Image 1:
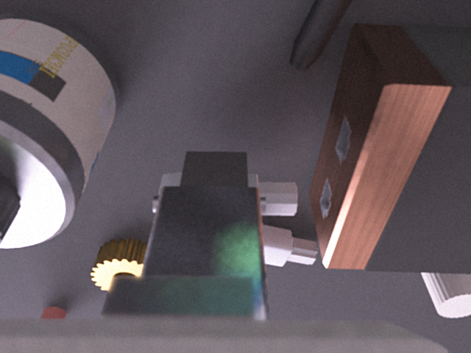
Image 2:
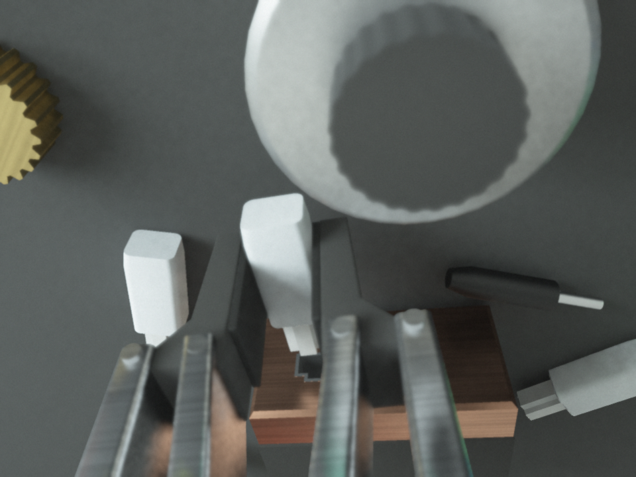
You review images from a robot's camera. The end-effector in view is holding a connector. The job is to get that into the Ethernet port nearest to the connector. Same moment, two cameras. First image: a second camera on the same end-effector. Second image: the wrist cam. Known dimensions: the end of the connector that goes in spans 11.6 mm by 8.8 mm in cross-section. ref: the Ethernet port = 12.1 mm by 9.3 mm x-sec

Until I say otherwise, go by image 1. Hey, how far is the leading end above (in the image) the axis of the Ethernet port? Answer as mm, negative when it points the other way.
-0.8
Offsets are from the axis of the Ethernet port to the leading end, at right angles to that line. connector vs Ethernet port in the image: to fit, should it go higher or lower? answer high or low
high
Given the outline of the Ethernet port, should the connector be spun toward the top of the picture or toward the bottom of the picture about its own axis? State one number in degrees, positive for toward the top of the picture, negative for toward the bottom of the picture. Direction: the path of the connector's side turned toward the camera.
-3
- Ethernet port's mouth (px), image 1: (325, 198)
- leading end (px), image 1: (295, 199)
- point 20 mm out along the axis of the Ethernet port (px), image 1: (275, 196)
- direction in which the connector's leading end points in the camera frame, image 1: [1.00, 0.01, 0.02]
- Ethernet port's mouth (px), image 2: (316, 363)
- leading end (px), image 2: (309, 341)
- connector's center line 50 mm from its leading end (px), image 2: (273, 217)
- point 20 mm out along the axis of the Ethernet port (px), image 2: (307, 323)
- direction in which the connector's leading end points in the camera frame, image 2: [0.17, 0.76, 0.62]
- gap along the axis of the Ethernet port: 11.9 mm
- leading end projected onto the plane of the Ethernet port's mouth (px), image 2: (314, 364)
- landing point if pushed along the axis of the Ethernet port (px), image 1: (325, 200)
